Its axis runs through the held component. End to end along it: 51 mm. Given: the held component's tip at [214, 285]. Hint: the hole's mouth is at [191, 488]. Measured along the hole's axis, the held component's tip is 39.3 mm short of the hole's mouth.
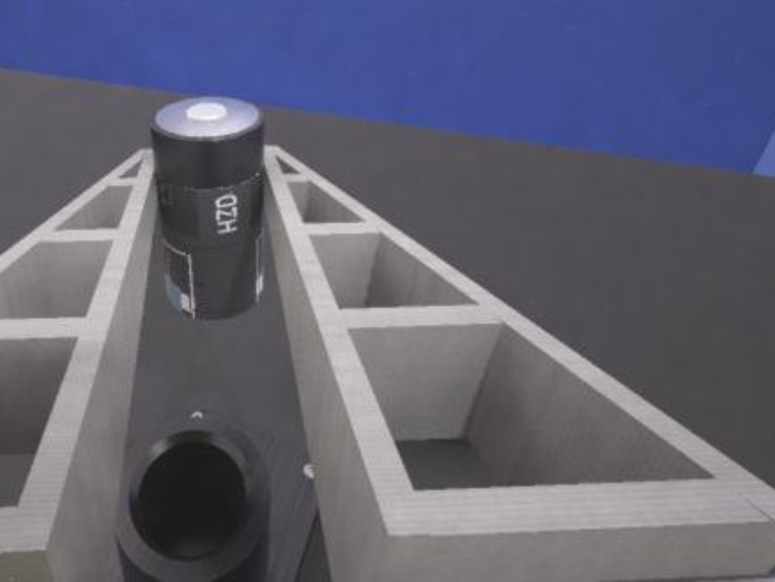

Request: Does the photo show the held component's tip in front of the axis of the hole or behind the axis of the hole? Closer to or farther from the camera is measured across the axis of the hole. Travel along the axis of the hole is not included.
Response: Behind

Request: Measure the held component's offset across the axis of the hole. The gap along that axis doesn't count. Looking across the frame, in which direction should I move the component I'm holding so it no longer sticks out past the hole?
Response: To the left.

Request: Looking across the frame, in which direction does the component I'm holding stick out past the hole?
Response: To the right.

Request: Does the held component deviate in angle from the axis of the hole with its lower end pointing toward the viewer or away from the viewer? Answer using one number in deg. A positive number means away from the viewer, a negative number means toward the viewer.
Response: 1
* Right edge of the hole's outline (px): [245, 483]
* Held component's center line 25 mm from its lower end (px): [211, 208]
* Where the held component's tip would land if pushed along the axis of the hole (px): [217, 386]
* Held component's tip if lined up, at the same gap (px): [184, 378]
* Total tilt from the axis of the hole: 1°
